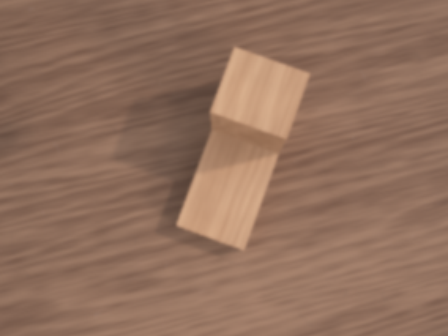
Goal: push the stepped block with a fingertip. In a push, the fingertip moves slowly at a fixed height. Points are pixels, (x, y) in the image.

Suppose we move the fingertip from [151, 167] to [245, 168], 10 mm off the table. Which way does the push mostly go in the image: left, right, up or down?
right

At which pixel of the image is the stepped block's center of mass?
[248, 130]

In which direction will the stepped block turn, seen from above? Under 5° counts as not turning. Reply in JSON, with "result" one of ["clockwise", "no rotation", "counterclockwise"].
{"result": "counterclockwise"}
